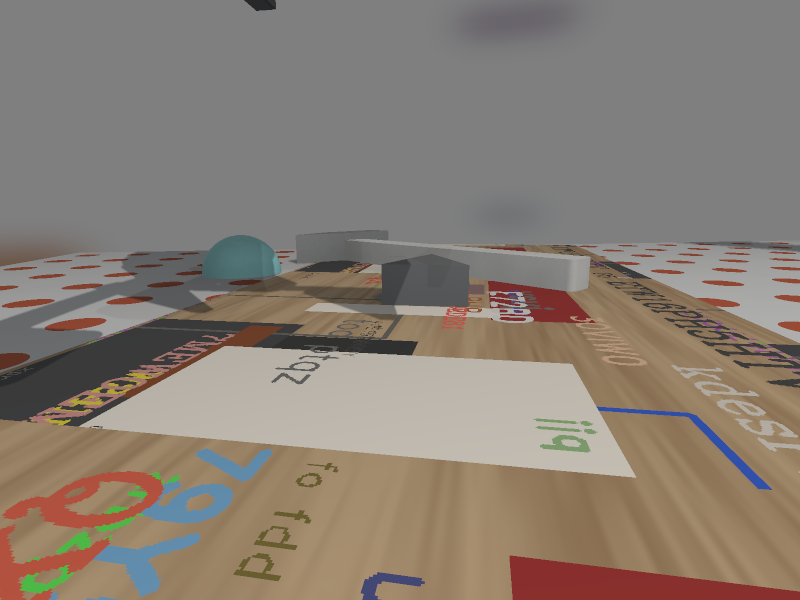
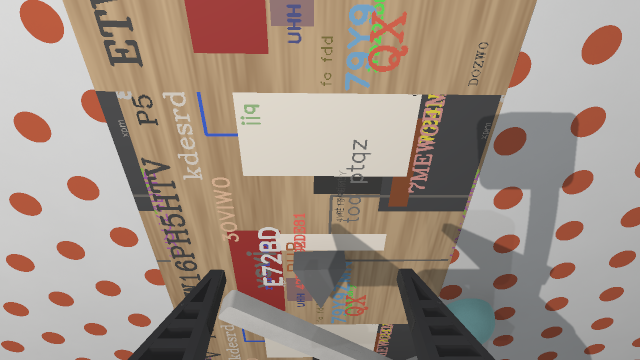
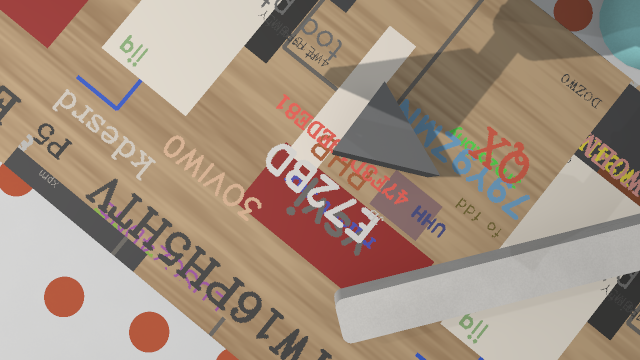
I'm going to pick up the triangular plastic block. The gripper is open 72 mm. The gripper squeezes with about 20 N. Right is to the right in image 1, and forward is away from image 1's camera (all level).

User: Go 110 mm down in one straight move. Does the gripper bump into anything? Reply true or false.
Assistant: true
